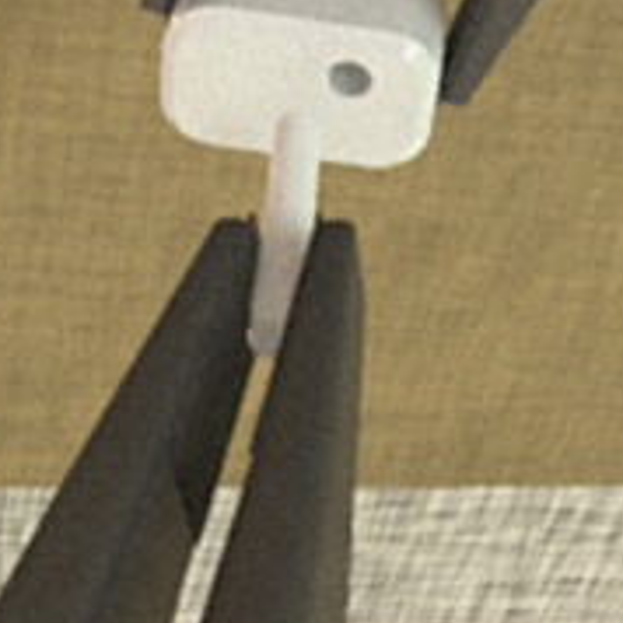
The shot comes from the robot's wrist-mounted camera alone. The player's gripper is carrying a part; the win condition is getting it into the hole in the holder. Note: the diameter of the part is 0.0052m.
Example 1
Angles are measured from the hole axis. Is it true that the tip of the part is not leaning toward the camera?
Yes
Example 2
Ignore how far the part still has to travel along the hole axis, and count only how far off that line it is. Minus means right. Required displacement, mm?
-4 mm
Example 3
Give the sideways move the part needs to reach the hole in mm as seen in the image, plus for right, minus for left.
+4 mm
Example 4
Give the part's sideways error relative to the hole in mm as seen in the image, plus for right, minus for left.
-4 mm
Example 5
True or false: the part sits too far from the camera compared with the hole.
True
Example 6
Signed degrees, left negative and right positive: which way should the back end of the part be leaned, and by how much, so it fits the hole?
-5.2°
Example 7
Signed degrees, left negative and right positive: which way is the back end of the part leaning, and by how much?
+5.2°
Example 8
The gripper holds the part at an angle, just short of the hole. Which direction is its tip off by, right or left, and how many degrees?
Left, 5.2 degrees
